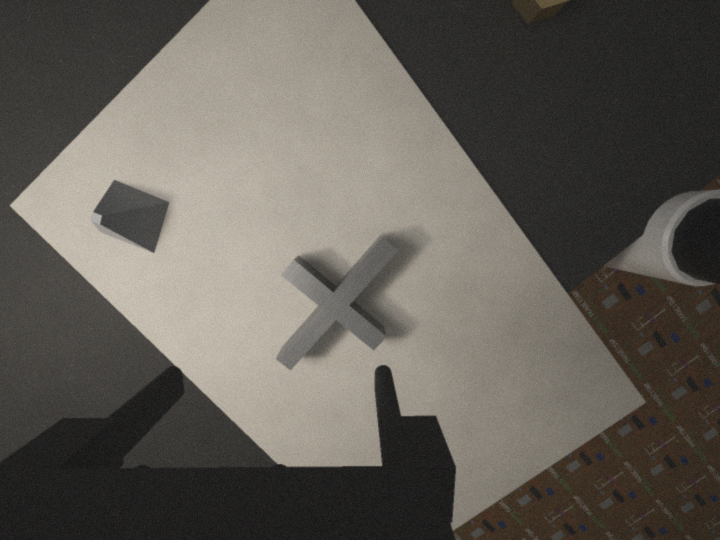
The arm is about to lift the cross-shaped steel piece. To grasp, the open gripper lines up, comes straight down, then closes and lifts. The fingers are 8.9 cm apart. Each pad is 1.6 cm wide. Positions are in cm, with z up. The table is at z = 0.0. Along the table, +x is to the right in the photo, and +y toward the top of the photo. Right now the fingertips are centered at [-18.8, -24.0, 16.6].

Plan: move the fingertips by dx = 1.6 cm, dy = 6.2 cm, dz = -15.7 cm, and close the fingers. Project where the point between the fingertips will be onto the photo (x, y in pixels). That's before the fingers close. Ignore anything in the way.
[335, 229]

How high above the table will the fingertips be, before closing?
1.0 cm

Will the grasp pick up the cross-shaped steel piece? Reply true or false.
false

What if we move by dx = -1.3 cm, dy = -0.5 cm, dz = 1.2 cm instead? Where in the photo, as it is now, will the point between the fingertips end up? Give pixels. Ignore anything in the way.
[241, 407]

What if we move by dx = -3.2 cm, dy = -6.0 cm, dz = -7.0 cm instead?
[262, 404]
